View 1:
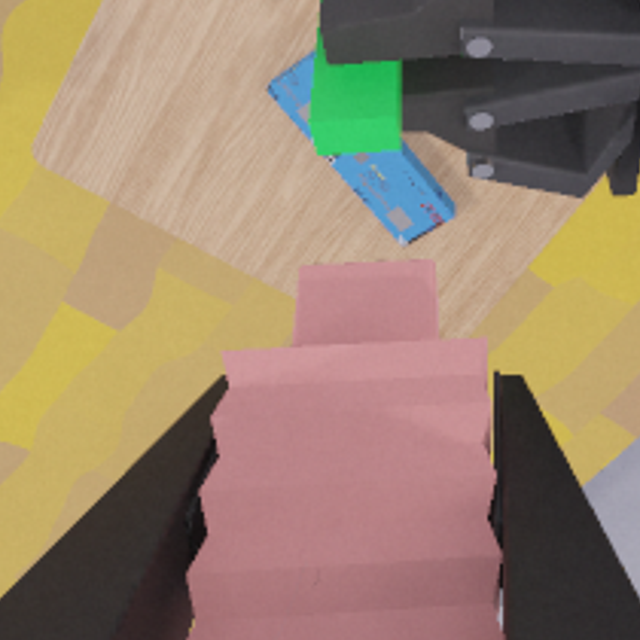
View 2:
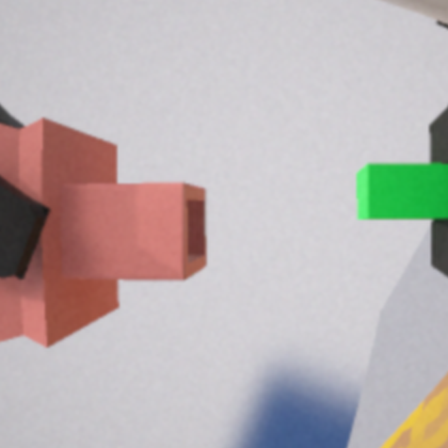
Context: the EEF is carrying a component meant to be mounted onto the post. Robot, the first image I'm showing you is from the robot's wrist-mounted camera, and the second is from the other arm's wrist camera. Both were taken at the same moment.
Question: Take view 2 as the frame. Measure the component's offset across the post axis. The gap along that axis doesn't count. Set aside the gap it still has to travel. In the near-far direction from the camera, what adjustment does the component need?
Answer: Move it farther from the camera.
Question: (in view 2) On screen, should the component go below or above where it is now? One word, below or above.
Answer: above
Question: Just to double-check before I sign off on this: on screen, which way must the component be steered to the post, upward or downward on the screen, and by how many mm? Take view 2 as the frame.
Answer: Upward, 5.8 mm
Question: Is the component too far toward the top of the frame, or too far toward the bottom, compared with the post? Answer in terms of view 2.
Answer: Too far toward the bottom
